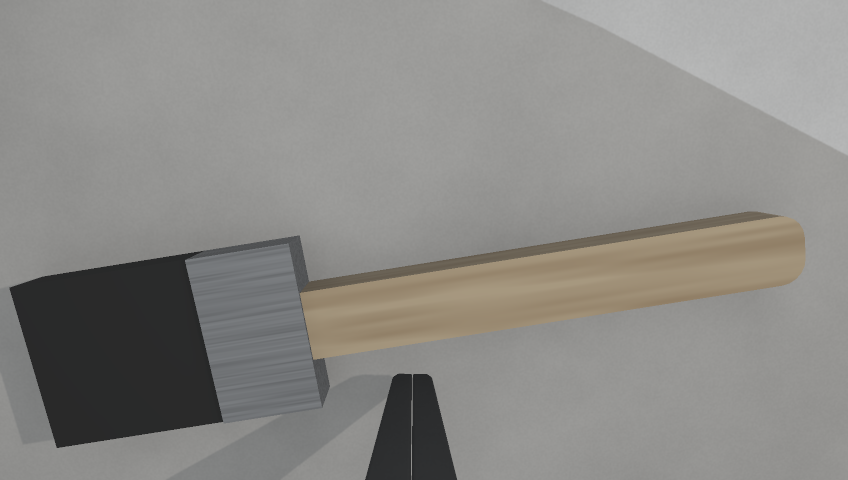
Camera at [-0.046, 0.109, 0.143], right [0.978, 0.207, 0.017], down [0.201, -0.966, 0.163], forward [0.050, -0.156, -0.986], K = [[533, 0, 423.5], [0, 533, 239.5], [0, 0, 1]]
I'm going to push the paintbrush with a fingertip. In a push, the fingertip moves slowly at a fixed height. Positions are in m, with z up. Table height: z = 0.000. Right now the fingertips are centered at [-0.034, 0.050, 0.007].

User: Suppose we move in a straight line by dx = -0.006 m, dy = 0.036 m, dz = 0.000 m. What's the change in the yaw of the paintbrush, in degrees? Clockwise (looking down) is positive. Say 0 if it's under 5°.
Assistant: -17

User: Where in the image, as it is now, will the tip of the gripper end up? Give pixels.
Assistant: [416, 247]

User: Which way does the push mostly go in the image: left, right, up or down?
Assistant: up

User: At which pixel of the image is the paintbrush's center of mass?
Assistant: [340, 315]
